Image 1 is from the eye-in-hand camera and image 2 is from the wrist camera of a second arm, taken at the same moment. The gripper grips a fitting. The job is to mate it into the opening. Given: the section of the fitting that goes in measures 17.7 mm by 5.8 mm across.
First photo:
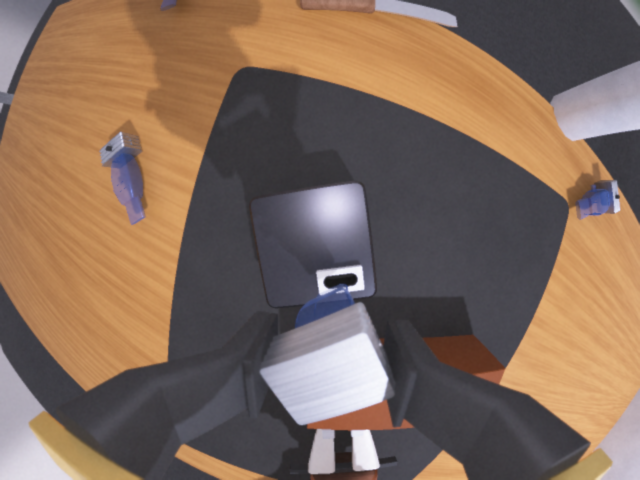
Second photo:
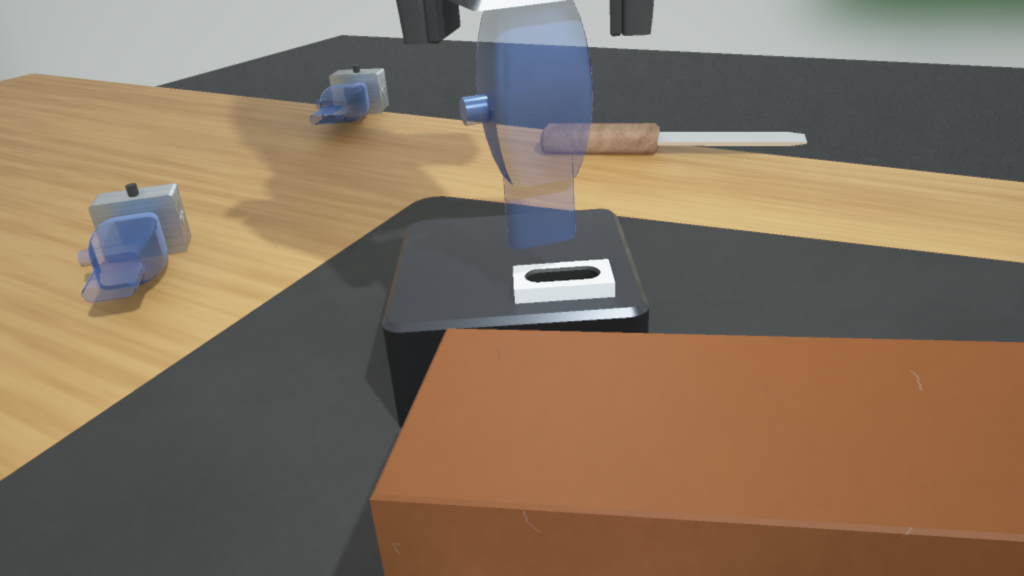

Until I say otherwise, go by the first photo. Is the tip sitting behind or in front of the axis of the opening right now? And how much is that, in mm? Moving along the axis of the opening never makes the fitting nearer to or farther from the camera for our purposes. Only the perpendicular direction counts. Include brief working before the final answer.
The first photo: tip at (332, 293), opening at (340, 281)
The second photo: tip at (542, 240), opening at (562, 274)
Let g be the gap along the axis, d the offset away from the first photo's camera, and s the offset to the right in the first photo
s ≈ -4.6 mm
In the first photo it looks 6.0 mm out along the axis: 0.29 g + 0.95 d + 0.05 s = 6.0
In the second photo it looks 8.7 mm out along the axis: 0.89 g - 0.45 d - 0.03 s = 8.7
Solving: g = 11.2 mm, d = 3.1 mm
So: 3.1 mm behind
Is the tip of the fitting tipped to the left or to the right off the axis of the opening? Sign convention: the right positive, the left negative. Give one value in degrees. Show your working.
Tip at (332, 293)
50 mm back along its center line: (330, 340)
If it were straight, that would be at (330, 340)
The difference has a component of 0.0 px to the left
At about 2.9 px/mm, that's 0.0 / 2.9 = 0.0 mm
Its back end leans asin(0.0 / 50) = 0° that way
So: 0
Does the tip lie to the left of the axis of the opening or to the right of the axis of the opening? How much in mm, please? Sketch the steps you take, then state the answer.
Tip at (332, 293), opening at (340, 281)
Gap along the axis ≈ 11.2 mm
Pushed straight in, it lands at (332, 286)
Its miss has a component of 8.0 px to the left
Scale that way ≈ 1.77 px/mm
Offset = 8.0 / 1.77 = 4.5 mm
So: 4.5 mm left
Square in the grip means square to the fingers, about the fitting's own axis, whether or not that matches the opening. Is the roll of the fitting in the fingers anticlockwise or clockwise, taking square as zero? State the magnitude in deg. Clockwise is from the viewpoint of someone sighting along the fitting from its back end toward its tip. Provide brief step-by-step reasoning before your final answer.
Across its tip, its midline runs from (318, 299) to (346, 286)
Square in the fingers, that would run from (316, 292) to (348, 293)
So it's rolled about 29° anticlockwise
So: 29° anticlockwise
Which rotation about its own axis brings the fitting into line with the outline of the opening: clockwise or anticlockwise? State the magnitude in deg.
18° clockwise
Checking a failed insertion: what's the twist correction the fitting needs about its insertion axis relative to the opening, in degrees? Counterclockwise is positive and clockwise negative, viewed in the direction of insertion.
-18°
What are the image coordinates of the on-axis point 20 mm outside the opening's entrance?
(341, 292)
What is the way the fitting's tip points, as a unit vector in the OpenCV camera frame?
[0.08, -0.16, 0.98]
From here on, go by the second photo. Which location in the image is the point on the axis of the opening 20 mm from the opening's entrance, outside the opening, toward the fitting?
(559, 202)
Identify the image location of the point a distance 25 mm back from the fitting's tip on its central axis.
(536, 144)
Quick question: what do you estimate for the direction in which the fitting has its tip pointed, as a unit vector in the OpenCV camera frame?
[0.07, 0.88, 0.46]
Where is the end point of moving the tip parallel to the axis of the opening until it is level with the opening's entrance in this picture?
(544, 279)
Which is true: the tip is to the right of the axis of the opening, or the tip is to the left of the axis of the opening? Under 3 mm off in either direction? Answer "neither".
left
